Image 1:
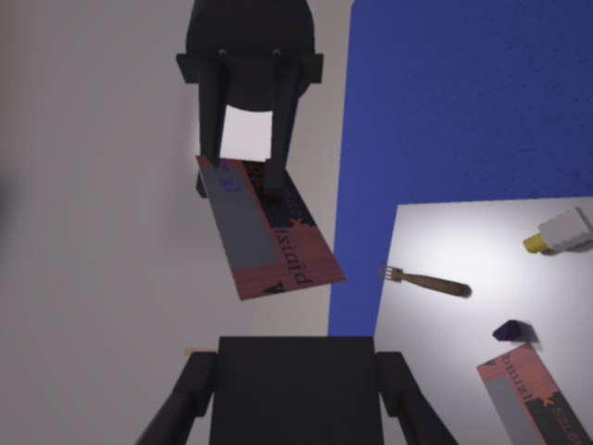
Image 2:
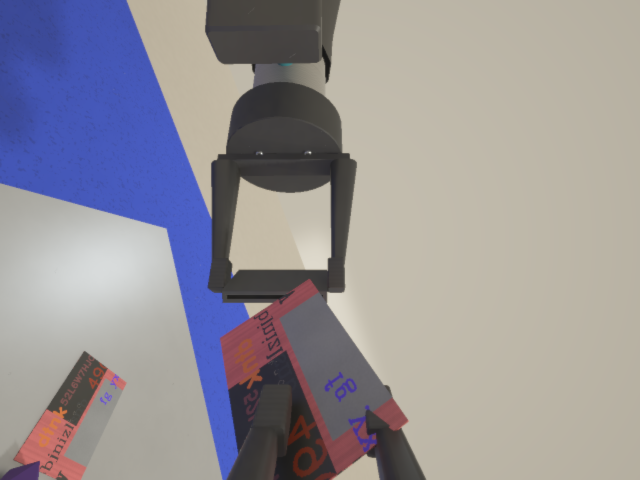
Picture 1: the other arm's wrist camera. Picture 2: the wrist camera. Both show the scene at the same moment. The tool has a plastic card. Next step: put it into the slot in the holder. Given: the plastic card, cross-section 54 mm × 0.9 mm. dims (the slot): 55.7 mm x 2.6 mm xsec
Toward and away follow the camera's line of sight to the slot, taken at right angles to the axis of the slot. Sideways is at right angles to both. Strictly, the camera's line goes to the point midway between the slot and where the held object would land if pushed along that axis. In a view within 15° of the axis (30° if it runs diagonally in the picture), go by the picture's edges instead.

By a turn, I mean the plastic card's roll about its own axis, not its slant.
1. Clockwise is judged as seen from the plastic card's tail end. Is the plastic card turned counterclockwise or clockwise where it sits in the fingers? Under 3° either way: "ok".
counterclockwise
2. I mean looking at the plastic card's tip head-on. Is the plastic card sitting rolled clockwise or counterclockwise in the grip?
clockwise
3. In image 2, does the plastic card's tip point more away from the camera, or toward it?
away
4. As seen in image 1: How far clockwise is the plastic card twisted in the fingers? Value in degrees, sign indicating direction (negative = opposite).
26
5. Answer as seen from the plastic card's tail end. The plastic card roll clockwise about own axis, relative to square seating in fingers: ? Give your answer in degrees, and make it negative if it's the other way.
-26
